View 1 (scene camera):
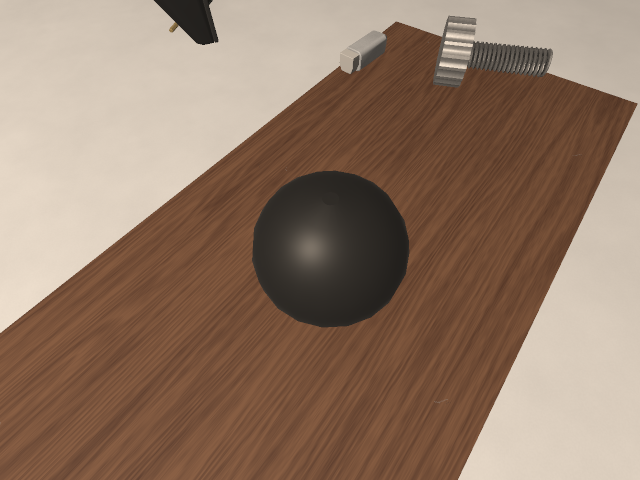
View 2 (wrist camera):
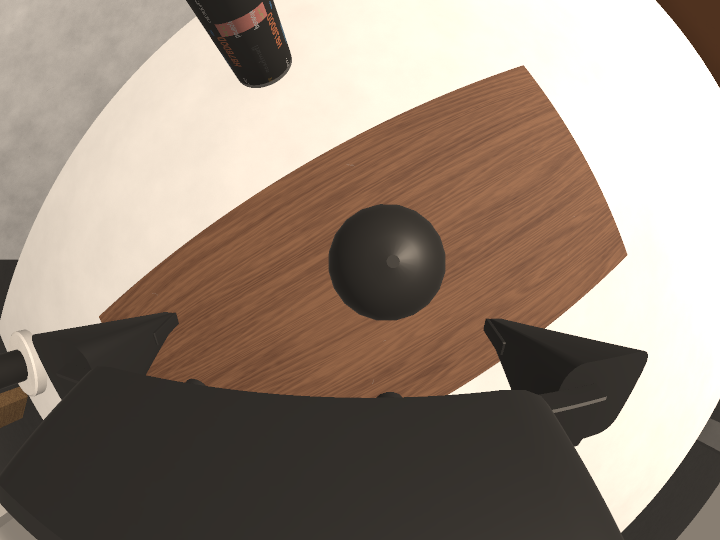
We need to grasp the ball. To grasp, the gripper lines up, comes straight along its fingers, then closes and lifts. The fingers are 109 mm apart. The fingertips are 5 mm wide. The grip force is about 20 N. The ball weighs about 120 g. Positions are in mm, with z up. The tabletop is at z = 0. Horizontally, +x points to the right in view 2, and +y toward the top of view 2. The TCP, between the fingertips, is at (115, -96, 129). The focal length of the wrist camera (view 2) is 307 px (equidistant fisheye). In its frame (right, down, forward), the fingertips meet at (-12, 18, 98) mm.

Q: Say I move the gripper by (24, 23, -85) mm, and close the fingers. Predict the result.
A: It's held firmly, and lifts cleanly.
